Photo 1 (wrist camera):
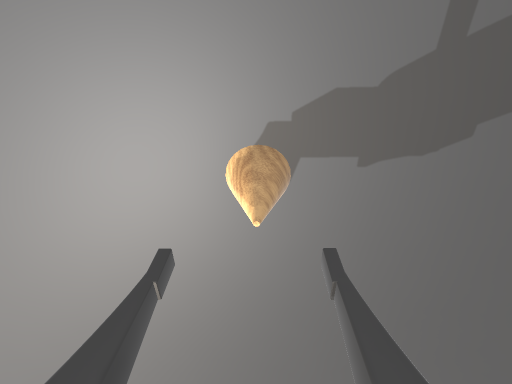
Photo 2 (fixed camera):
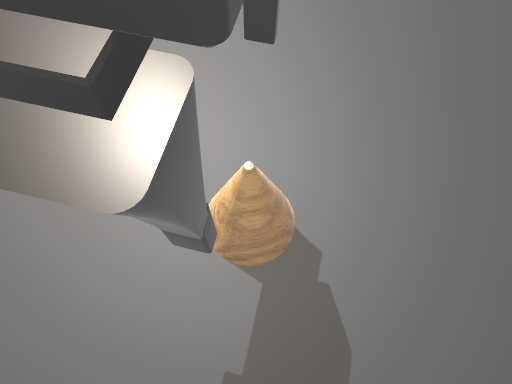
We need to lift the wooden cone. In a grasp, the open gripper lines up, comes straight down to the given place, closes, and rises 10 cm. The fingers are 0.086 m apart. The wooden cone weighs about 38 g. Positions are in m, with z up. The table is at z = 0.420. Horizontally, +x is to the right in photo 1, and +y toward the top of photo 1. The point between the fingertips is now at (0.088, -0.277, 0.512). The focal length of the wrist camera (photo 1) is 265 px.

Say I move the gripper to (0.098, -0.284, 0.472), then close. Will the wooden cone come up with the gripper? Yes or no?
No
